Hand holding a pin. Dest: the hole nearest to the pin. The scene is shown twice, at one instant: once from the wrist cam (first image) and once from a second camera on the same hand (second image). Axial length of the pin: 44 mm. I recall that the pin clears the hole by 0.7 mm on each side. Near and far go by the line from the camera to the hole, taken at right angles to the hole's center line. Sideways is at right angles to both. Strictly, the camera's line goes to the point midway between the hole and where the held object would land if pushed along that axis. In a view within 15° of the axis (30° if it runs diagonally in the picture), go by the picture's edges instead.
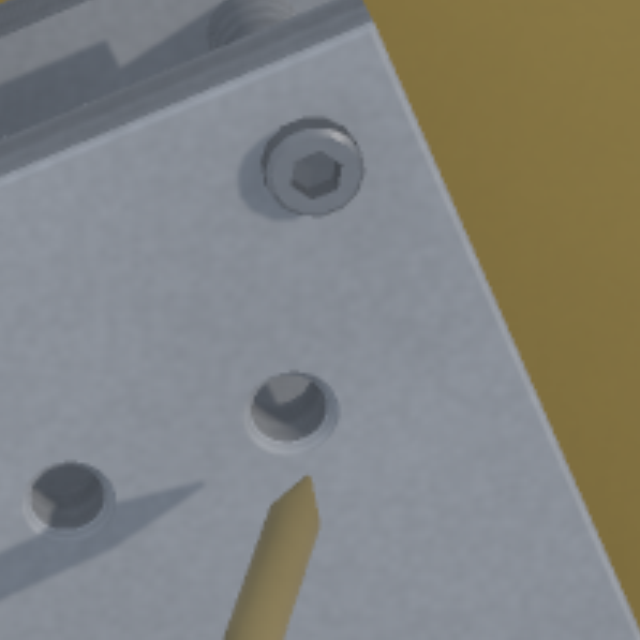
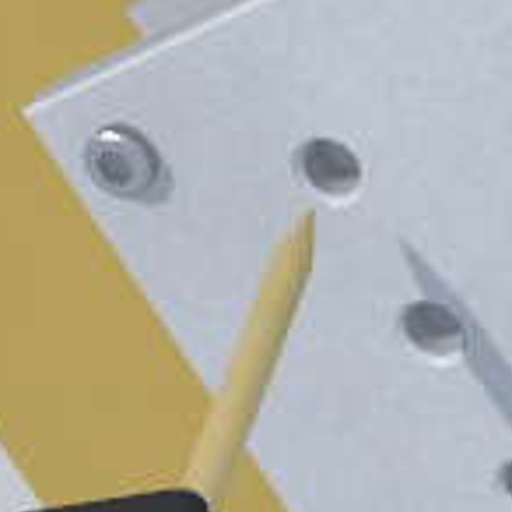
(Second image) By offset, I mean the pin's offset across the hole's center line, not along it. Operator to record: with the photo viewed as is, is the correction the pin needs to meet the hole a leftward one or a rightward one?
Leftward
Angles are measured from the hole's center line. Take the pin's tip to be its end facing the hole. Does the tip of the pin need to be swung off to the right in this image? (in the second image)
Yes.
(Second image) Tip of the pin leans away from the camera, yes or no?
No
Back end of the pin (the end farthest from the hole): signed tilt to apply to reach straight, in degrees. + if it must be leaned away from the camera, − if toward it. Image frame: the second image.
-16°
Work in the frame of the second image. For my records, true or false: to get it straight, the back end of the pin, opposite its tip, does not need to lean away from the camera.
True
